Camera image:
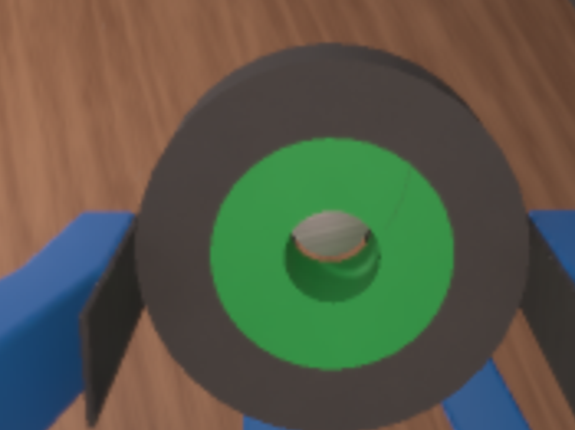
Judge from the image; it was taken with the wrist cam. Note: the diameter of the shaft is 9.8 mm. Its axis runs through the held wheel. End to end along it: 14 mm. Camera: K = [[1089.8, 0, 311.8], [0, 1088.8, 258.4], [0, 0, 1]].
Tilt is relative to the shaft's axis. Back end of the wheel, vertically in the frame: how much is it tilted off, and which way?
5°, down
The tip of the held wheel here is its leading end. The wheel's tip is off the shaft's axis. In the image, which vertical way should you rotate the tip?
Down
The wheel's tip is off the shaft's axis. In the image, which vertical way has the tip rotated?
Up
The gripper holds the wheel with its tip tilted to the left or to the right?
The tip is tilted to the right.
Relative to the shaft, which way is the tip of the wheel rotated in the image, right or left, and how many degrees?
Right, 3 degrees
